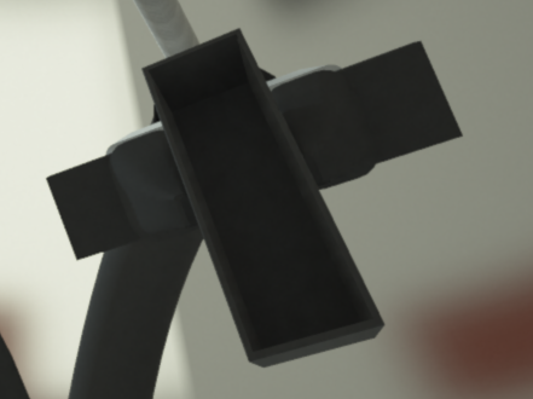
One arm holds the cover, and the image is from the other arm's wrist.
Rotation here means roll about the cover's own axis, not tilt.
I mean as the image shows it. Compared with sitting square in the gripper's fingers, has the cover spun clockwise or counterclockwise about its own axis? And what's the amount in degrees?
1° counterclockwise

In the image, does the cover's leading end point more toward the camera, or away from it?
toward

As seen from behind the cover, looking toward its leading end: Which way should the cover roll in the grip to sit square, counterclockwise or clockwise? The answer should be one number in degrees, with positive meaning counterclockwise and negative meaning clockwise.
1

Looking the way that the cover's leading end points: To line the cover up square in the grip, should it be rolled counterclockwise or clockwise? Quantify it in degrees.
1° counterclockwise

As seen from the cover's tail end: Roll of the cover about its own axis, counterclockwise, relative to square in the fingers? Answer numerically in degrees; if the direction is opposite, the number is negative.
-1
